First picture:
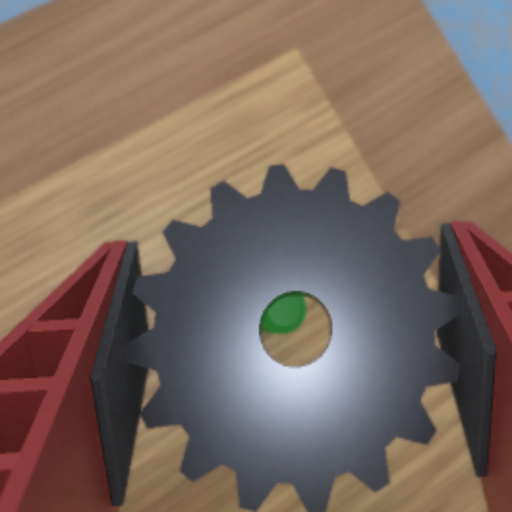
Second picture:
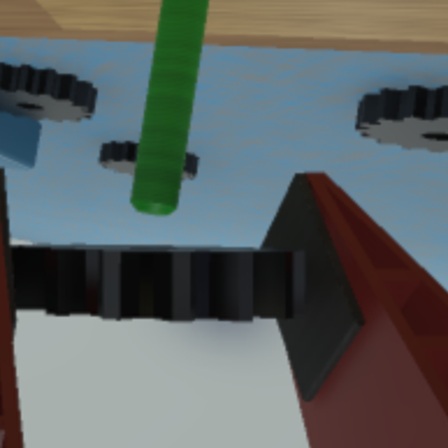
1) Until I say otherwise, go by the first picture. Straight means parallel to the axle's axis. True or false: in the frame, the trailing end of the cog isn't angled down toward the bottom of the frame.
True
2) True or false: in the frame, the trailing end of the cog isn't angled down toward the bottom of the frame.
True
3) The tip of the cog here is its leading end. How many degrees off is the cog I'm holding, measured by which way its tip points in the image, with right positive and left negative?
9°
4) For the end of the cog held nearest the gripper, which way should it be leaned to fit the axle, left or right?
right
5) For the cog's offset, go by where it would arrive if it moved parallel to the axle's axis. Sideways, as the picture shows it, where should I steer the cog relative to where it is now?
Further left
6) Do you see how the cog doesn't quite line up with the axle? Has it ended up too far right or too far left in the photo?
It's ended up too far right.
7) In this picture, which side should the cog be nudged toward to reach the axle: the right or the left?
It should be nudged toward the left.
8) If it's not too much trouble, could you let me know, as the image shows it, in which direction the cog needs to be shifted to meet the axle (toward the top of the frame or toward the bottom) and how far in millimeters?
Toward the top of the frame, 2 mm
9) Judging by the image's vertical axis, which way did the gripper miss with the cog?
Down
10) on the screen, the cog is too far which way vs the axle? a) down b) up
a
